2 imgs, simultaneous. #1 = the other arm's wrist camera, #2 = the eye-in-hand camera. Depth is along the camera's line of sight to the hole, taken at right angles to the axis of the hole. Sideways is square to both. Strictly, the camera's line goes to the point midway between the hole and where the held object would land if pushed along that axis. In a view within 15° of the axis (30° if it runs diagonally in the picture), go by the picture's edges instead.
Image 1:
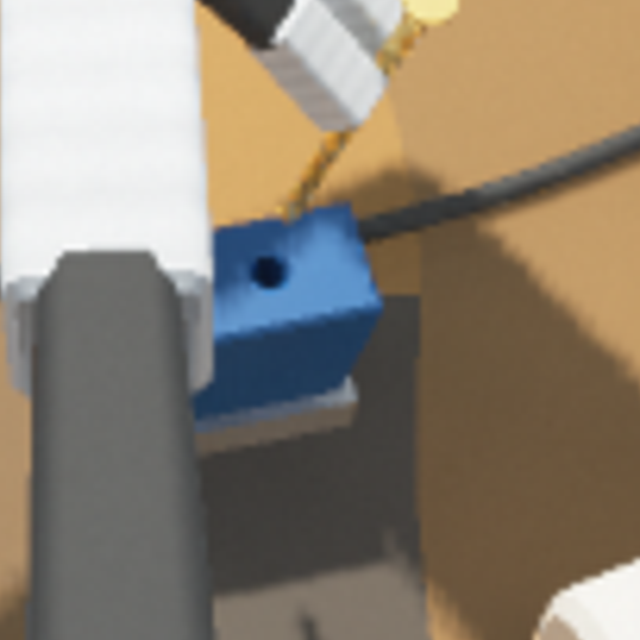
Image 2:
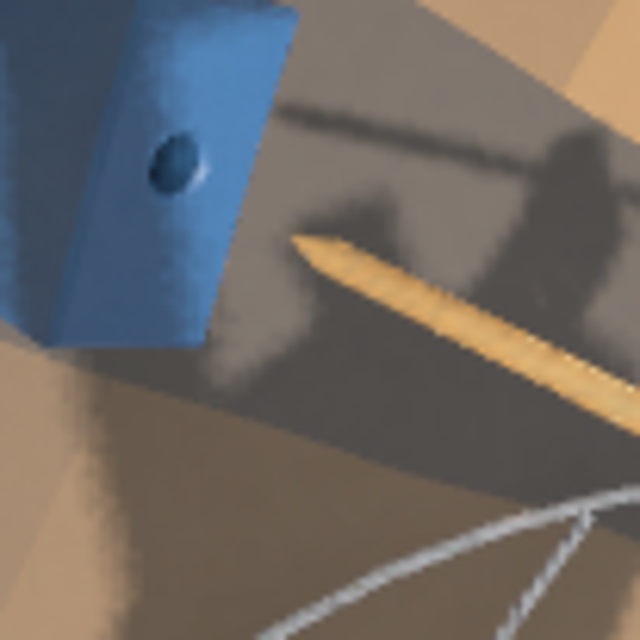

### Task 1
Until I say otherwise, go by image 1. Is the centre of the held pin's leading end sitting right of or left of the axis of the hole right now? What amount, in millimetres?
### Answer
0.8 mm left

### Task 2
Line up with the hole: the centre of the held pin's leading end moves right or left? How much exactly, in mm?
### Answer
0.8 mm right

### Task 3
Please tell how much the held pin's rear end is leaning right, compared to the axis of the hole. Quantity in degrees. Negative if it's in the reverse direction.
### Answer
4

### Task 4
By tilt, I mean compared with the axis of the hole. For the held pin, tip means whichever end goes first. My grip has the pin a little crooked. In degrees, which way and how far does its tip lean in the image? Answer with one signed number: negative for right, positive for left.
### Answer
4°

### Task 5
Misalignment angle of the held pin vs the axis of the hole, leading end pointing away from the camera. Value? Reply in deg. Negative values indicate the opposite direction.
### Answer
8
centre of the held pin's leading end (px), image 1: (284, 221)
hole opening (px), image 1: (269, 270)
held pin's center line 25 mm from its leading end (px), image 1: (321, 163)
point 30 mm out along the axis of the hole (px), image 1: (309, 176)
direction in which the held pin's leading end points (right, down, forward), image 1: [-0.06, 0.26, 0.96]
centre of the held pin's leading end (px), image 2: (289, 235)
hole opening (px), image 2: (179, 167)
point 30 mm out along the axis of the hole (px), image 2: (424, 295)
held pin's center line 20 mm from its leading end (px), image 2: (493, 338)
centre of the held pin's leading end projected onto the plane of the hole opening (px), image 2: (172, 174)
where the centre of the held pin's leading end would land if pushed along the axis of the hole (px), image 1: (264, 268)

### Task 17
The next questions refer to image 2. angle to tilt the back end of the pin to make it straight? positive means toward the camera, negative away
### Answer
+8°

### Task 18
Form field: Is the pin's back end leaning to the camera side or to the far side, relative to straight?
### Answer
The back end leans 8° to the far side.
